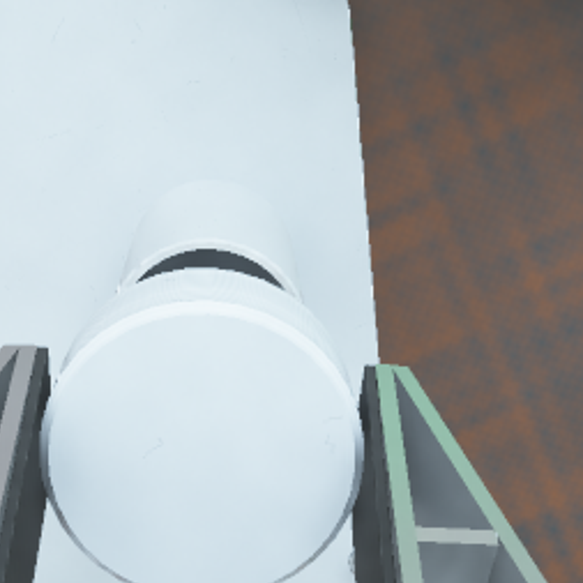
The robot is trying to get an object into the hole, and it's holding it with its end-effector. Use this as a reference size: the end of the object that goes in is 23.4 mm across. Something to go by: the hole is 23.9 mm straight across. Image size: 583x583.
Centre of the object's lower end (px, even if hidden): (208, 342)
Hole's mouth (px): (208, 339)
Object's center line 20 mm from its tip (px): (205, 393)
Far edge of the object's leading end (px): (204, 409)
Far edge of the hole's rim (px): (204, 424)
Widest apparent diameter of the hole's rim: 183 px
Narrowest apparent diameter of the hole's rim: 175 px
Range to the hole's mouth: 17.0 cm
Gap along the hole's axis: 1.3 mm
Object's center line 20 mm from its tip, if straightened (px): (205, 393)
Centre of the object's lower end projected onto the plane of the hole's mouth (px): (208, 339)
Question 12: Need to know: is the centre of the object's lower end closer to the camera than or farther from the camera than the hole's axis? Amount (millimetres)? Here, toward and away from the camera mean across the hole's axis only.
0.0 mm
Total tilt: 0°
